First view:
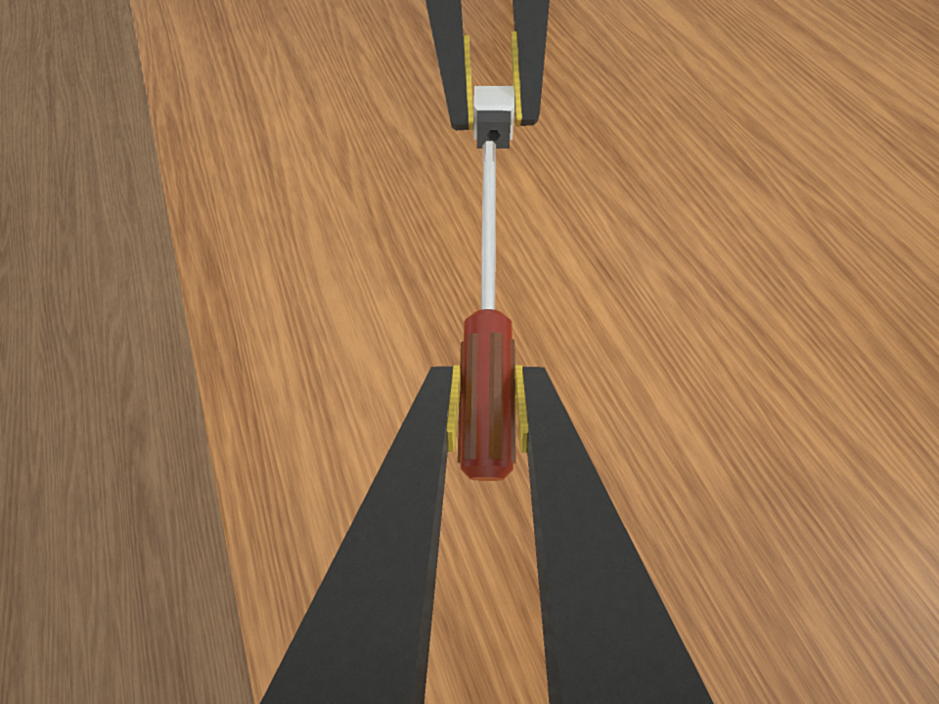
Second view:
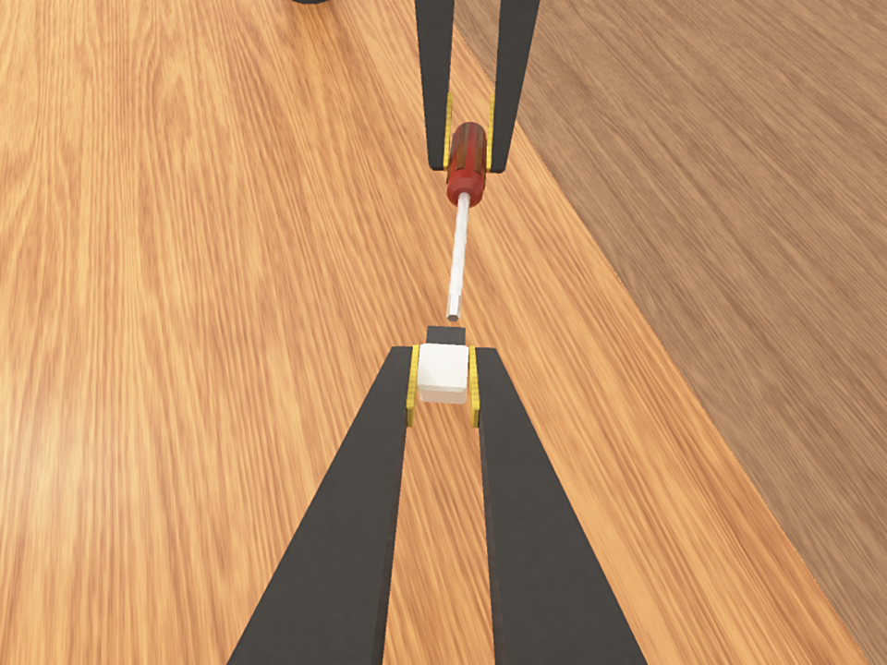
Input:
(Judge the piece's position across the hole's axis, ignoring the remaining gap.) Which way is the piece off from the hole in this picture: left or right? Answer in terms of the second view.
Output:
right
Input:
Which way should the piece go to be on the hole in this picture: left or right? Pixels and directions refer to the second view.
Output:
left
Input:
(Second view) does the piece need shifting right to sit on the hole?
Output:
no
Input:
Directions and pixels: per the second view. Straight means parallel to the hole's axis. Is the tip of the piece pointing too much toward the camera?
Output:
Yes
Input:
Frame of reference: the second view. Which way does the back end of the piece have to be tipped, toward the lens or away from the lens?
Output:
Toward the lens
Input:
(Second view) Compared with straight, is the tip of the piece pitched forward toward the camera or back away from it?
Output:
The tip is pitched forward toward the camera.
